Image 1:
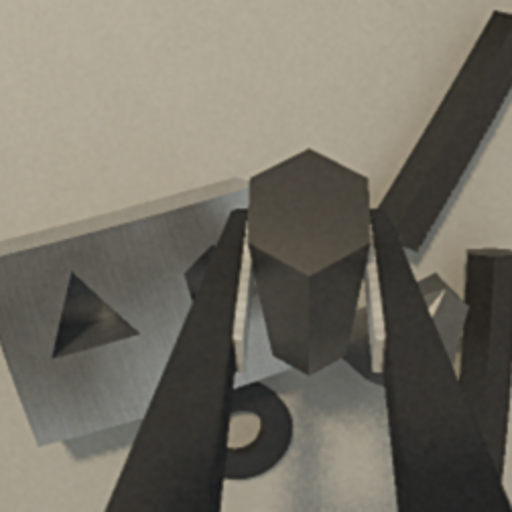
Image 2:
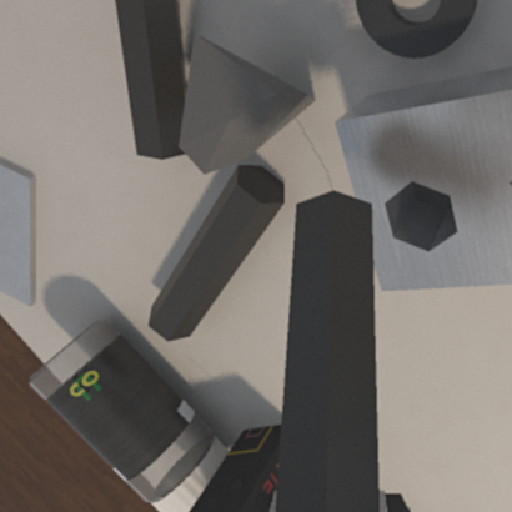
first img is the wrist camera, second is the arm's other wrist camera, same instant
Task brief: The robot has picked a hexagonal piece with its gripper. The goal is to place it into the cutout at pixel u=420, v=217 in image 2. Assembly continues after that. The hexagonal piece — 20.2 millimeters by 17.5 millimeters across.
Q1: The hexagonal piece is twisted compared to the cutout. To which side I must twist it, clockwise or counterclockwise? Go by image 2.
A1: Counterclockwise
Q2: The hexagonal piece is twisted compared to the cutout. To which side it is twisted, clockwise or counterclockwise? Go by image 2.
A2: Clockwise
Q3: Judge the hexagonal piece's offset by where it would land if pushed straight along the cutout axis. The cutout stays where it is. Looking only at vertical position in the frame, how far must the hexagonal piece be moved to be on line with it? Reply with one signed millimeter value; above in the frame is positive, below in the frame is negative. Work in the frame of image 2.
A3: -9.6 mm
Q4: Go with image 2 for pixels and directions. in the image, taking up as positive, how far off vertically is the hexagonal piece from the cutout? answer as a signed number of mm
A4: +9.6 mm
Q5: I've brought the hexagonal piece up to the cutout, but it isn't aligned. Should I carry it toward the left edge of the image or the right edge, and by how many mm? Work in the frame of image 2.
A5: The right edge, 15.3 mm
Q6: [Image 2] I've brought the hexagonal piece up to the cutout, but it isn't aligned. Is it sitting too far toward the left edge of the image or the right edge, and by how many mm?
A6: The left edge, 15.3 mm
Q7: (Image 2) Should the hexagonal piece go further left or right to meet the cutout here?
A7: right
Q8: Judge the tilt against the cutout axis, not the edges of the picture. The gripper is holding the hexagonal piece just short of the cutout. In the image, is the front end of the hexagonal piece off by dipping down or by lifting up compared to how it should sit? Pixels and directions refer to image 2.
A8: up
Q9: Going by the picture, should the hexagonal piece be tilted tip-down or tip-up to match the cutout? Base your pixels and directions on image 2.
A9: tip-down
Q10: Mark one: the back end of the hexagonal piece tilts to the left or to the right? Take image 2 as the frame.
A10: right
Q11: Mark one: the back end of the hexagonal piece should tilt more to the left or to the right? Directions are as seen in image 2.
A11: left
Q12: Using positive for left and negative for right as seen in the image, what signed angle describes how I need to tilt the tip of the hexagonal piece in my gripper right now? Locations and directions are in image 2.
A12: -17.0°
